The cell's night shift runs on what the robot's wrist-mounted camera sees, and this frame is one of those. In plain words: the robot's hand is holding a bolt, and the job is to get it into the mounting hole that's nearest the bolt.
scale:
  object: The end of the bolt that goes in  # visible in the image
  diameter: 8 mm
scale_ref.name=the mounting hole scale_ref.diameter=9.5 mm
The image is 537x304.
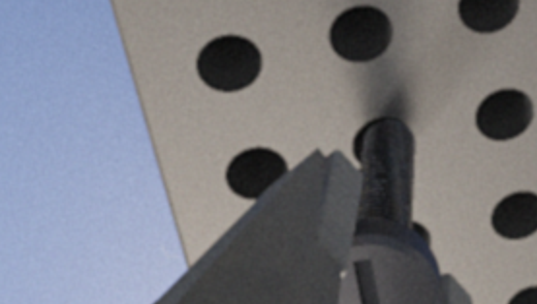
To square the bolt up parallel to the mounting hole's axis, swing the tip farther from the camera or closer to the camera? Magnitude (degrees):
closer, 16.2 deg

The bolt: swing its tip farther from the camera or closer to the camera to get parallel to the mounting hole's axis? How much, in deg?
closer, 16.2 deg

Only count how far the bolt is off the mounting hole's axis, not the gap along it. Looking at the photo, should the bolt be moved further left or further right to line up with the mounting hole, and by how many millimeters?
Further left, 1 mm

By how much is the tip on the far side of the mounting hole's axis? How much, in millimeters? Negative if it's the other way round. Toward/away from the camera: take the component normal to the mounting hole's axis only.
0

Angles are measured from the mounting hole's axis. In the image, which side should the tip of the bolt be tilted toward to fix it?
Left
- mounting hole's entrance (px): (382, 144)
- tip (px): (390, 143)
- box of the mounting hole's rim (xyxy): [351, 117, 413, 170]
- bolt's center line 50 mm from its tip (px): (372, 294)
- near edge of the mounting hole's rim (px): (375, 118)
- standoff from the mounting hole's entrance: 1 mm
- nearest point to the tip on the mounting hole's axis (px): (383, 148)
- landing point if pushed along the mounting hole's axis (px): (388, 139)
